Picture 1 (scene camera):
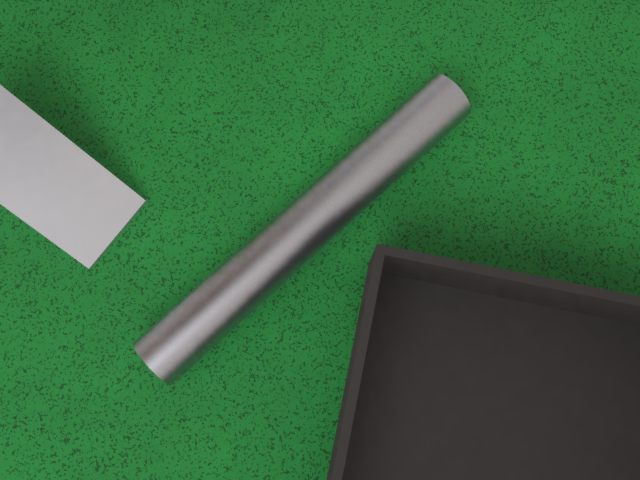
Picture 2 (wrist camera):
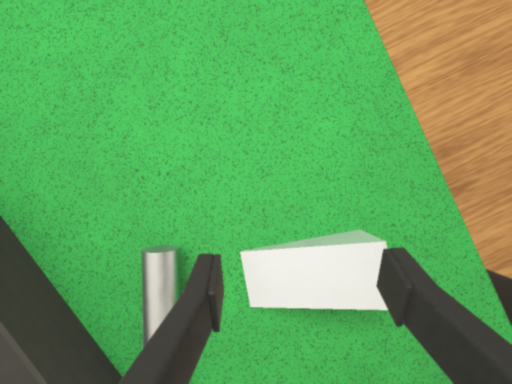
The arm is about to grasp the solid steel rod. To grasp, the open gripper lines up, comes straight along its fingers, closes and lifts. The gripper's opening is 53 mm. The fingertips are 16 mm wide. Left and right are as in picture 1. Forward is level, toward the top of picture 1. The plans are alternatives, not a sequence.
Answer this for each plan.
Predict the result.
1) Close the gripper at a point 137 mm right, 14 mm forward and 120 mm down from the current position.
A finger hits the tray on the way in.
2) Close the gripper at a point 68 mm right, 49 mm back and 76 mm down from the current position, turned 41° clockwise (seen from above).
The fingers miss it, and close on air.
